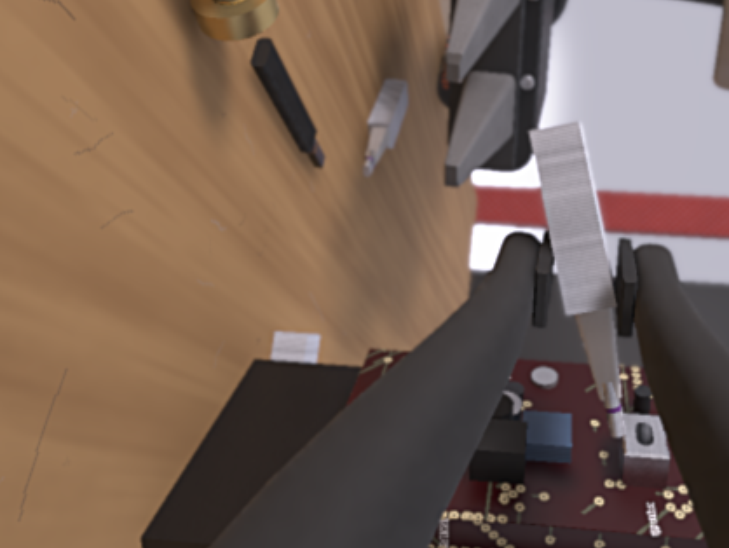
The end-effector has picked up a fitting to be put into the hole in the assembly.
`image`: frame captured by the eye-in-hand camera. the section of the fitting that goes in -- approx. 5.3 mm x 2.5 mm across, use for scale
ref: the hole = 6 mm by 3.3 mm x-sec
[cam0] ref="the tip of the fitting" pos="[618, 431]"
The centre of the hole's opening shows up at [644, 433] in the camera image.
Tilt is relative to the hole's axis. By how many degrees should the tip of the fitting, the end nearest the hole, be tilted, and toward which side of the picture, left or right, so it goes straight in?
17° to the left

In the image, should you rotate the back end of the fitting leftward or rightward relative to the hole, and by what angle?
Rightward, 17°

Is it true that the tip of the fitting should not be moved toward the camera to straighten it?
Yes

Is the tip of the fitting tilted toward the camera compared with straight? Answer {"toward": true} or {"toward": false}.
{"toward": true}

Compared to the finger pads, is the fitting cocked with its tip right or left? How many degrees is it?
right, 16 deg

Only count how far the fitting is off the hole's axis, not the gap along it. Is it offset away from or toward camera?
Toward

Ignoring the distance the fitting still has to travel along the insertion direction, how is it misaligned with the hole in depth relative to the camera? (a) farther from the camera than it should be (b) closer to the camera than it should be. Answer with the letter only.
b

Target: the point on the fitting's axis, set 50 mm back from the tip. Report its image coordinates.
[560, 145]

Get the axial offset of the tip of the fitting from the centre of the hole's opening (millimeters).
7.3 mm

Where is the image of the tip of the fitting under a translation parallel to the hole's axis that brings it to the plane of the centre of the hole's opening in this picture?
[615, 466]

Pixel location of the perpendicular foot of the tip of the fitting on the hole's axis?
[647, 400]
